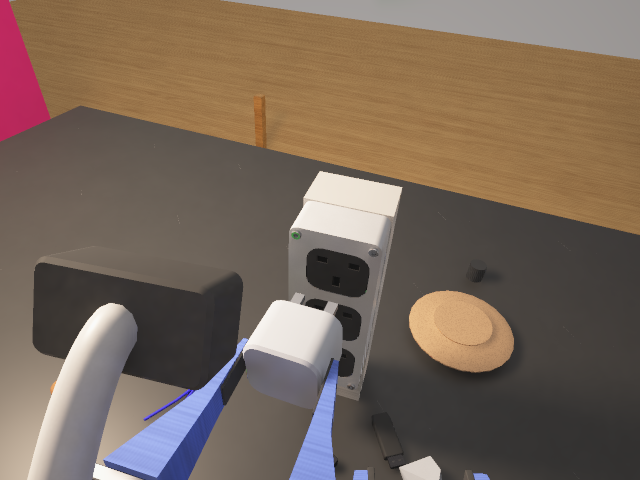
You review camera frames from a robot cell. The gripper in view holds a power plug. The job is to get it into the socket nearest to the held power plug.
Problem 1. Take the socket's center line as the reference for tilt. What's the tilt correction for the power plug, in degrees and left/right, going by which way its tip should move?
4° left
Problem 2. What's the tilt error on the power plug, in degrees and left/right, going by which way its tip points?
4° right
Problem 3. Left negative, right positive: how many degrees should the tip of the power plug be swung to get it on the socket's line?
-4°
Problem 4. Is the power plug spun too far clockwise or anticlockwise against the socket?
anticlockwise
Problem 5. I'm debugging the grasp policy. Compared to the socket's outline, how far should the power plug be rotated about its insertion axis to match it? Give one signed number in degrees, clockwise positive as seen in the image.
3°
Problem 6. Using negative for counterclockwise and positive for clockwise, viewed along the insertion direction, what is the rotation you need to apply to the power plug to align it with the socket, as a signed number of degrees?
+3°
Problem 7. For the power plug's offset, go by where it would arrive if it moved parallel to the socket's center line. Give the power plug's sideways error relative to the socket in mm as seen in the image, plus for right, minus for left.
-3.0 mm
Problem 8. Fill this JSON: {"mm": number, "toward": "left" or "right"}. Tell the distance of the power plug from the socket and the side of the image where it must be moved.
{"mm": 3.0, "toward": "right"}
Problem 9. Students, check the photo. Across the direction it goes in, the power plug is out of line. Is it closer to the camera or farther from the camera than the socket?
Farther
